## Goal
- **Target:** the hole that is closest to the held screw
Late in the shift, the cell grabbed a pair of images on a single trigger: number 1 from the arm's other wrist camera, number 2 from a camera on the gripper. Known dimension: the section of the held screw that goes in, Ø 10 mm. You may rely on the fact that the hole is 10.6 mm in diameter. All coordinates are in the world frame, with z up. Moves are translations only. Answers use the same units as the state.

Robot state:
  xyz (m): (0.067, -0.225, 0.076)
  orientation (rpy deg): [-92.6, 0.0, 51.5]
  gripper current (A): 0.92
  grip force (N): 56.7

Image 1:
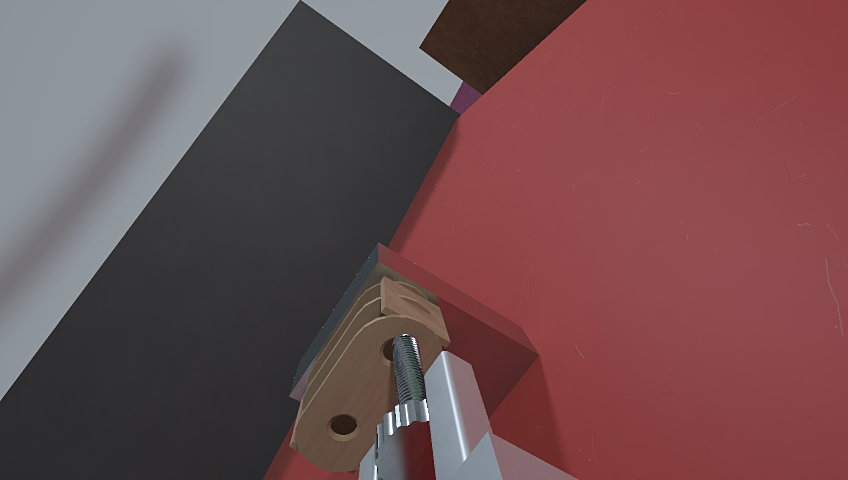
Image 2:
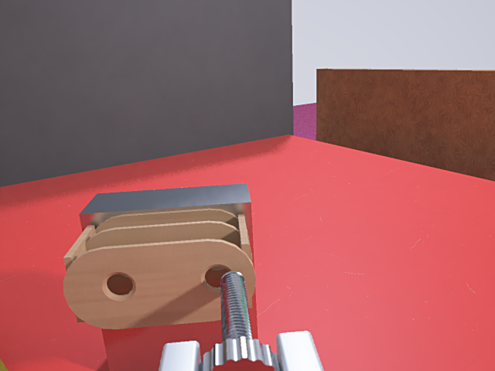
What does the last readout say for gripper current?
0.92 A
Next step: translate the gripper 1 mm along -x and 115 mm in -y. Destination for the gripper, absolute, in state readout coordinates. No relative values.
(0.066, -0.340, 0.076)
